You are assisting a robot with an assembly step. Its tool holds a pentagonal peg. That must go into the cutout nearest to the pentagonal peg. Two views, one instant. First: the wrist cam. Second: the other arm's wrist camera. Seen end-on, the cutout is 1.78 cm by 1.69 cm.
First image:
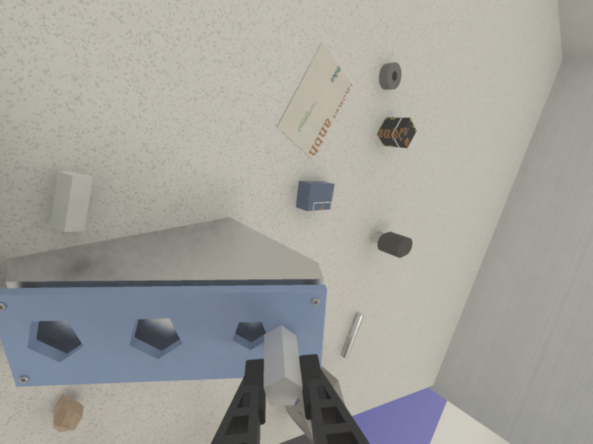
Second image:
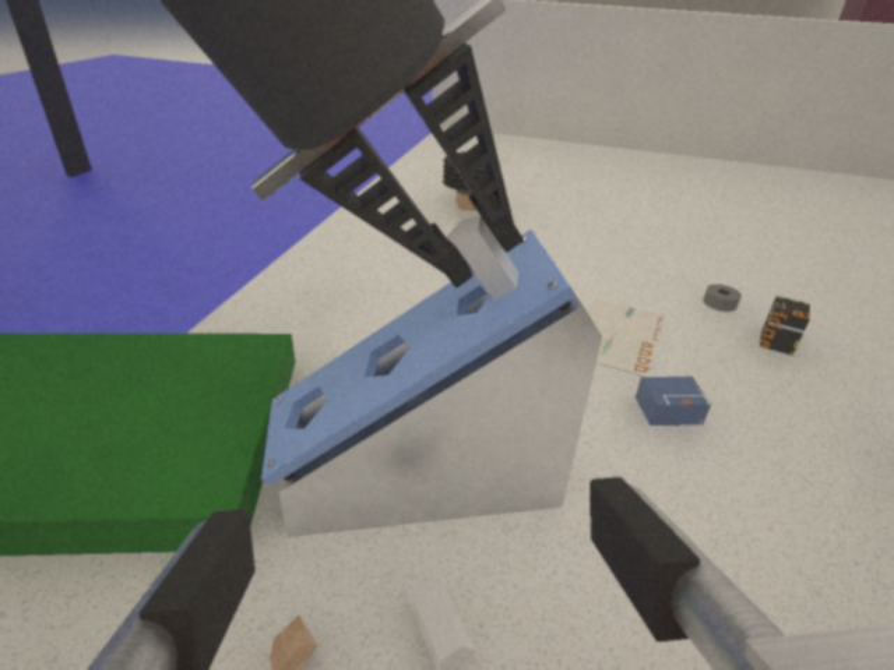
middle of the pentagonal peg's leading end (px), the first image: (279, 339)
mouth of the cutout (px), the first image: (250, 335)
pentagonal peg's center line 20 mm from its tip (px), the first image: (281, 371)
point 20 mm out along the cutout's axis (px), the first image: (247, 366)
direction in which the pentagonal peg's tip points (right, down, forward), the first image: [-0.09, -0.33, 0.94]
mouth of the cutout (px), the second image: (472, 301)
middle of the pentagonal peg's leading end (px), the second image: (502, 285)
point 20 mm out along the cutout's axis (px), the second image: (446, 267)
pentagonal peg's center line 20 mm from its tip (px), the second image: (478, 250)
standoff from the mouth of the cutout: 0 mm
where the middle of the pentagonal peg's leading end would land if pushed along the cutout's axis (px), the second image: (503, 285)
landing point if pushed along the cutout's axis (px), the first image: (279, 338)
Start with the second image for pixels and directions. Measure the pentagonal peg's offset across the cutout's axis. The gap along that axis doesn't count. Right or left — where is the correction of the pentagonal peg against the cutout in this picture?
Left
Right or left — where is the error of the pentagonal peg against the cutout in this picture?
Right
